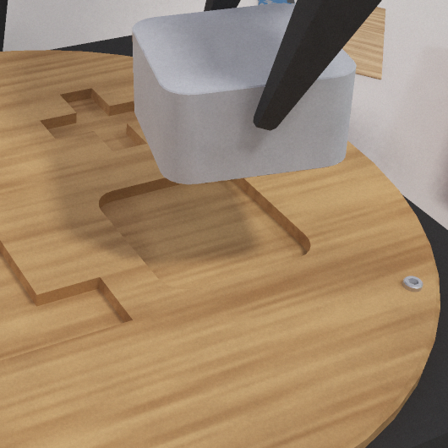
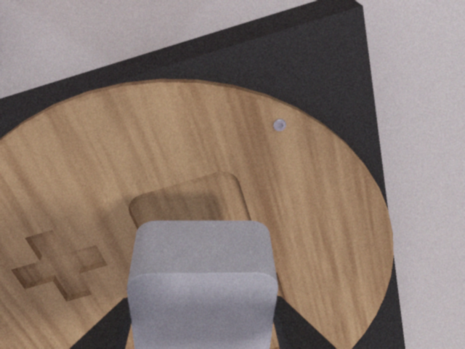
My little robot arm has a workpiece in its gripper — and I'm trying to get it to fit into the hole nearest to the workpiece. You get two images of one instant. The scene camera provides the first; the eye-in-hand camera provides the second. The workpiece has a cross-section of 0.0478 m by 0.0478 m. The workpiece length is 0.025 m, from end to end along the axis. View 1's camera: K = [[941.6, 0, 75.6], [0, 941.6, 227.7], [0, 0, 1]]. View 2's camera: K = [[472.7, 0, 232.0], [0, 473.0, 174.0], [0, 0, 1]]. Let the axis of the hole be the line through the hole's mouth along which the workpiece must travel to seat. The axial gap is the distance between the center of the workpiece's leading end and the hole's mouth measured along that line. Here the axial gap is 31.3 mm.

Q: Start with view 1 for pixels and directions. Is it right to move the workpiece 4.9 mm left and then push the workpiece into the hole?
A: Not yet. Swing the workpiece's rear end 6° right, pivoting on its leading end. Twist it 17° counterclockwise, as seen from its rear end. Then make that move, and guide it straight in.
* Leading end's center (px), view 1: (234, 131)
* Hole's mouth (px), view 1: (202, 222)
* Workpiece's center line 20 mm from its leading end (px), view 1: (237, 62)
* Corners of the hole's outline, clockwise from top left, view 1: (89, 196), (226, 162), (322, 250), (172, 295)
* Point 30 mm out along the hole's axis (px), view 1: (215, 133)
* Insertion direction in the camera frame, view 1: [-0.04, 0.80, 0.60]
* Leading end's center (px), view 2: (203, 267)
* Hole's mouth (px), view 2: (196, 228)
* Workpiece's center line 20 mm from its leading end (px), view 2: (203, 310)
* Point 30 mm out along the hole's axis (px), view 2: (199, 274)
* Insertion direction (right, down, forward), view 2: [-0.11, -0.50, 0.86]
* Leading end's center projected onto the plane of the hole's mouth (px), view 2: (199, 219)
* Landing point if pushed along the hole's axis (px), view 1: (219, 224)
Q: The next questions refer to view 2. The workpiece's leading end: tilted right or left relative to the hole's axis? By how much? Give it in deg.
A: Right, 3°
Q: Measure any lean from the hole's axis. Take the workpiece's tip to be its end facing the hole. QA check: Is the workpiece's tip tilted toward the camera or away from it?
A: The tip is tilted 5° toward the camera.
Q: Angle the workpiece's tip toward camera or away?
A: away
